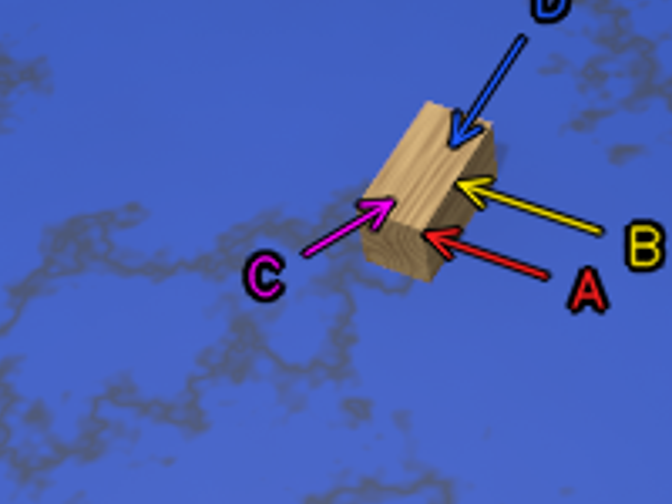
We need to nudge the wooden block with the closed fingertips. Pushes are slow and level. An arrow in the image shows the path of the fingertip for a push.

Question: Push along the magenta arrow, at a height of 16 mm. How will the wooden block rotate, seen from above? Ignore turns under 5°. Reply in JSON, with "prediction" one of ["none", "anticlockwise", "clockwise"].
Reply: {"prediction": "none"}

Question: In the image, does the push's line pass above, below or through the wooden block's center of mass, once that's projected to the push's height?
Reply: Through it

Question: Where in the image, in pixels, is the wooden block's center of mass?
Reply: (428, 191)

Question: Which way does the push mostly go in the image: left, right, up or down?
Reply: right
